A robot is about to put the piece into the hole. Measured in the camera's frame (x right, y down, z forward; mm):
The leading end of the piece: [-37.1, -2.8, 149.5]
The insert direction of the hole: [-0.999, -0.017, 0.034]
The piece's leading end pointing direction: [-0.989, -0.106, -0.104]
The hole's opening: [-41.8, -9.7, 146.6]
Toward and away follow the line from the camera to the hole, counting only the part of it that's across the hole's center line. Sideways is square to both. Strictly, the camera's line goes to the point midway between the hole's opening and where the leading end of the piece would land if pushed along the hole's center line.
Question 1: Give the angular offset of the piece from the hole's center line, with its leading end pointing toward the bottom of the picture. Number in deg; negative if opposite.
-5
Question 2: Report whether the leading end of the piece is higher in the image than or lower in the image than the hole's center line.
Lower
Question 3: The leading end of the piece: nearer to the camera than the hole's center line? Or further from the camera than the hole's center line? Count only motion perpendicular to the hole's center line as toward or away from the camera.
Further
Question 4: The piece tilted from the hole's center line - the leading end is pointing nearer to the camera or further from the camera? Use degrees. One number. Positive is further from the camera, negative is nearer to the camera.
-8
